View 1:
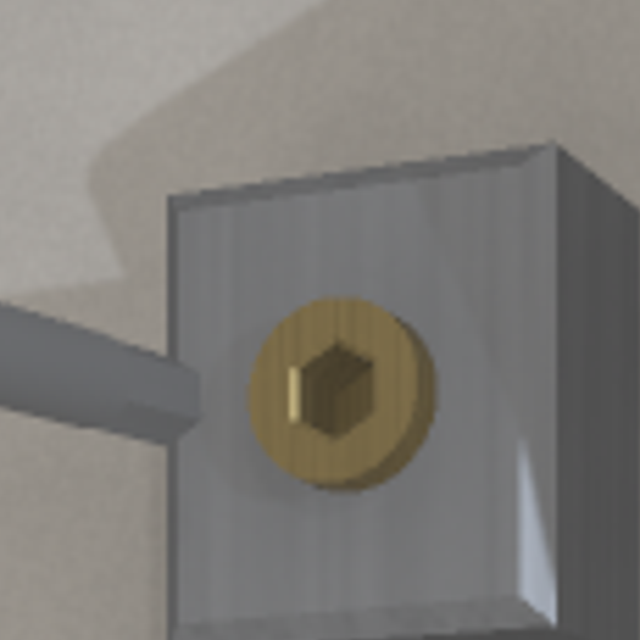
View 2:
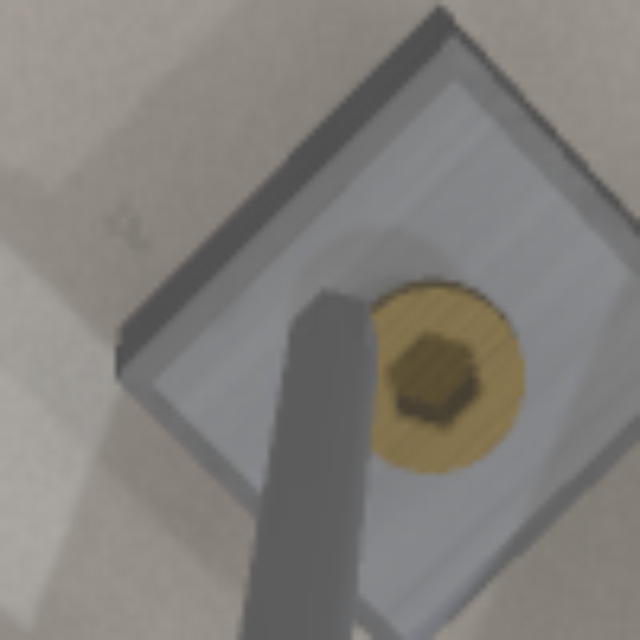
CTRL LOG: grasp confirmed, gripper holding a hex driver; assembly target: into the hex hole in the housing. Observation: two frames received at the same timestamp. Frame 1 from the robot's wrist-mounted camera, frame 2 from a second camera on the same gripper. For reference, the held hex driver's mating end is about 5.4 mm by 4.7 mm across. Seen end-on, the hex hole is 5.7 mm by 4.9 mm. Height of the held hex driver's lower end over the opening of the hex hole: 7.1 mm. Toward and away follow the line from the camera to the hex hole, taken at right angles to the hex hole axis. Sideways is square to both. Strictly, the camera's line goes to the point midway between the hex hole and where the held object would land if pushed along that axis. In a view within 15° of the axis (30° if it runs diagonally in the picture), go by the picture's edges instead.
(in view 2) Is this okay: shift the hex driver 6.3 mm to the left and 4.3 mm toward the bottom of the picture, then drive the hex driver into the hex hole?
Not yet. That move goes the wrong way. Swing the hex driver's rear end 4 degrees to the right and 4 degrees toward the top of the picture, pivoting on its tip. Shift the hex driver 6.3 mm to the right and 4.3 mm toward the bottom of the picture. Then slide it straight in.
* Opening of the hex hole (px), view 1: (332, 389)
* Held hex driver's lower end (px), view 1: (167, 401)
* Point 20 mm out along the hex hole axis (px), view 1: (186, 310)
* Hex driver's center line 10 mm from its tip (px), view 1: (90, 380)
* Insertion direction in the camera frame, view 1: [0.42, 0.00, 0.91]
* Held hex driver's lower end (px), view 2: (335, 332)
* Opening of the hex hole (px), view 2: (434, 382)
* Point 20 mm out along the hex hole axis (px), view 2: (453, 451)
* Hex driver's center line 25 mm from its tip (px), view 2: (320, 449)
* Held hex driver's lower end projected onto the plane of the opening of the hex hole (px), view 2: (331, 310)
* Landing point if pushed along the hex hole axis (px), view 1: (219, 426)
